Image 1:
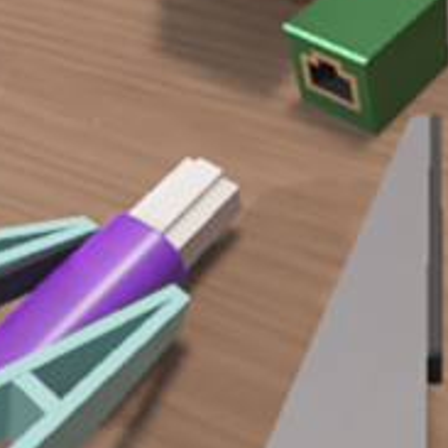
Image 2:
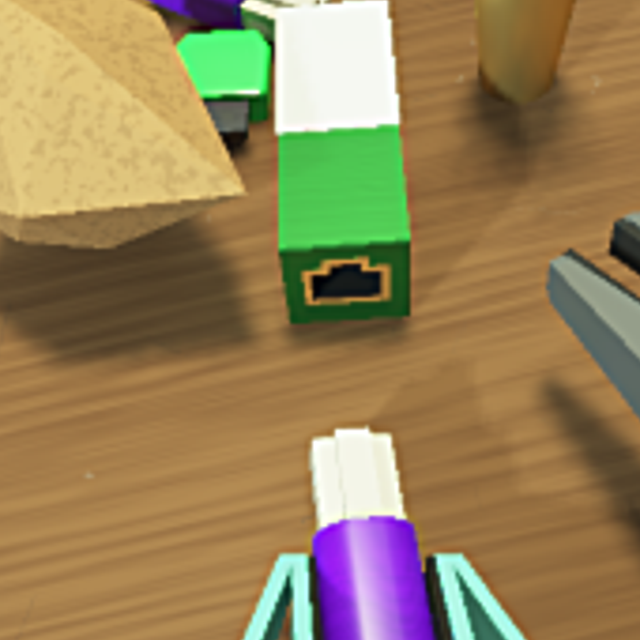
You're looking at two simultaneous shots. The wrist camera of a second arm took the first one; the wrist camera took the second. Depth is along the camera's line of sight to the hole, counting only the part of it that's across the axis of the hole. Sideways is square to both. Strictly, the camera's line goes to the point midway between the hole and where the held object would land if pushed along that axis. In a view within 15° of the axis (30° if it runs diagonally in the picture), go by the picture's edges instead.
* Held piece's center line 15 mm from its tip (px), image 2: (362, 538)
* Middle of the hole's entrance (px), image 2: (346, 285)

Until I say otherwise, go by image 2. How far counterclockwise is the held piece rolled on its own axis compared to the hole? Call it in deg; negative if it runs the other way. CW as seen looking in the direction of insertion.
-6

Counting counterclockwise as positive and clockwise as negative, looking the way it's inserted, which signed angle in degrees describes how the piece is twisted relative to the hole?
-6°

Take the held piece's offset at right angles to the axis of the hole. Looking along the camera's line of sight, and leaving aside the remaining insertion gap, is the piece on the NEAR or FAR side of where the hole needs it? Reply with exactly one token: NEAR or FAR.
FAR
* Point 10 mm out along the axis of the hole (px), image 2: (349, 333)
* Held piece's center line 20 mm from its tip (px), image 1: (130, 268)
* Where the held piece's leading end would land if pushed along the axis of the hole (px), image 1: (327, 84)
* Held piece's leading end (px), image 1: (215, 183)
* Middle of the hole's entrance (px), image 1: (330, 82)
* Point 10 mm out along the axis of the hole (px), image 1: (296, 112)
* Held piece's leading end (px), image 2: (349, 447)

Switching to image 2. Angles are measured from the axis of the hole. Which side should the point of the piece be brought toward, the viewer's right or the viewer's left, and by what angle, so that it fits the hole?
The viewer's right, 5°

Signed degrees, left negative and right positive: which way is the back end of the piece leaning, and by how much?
+5°
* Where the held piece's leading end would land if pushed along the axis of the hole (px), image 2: (341, 289)
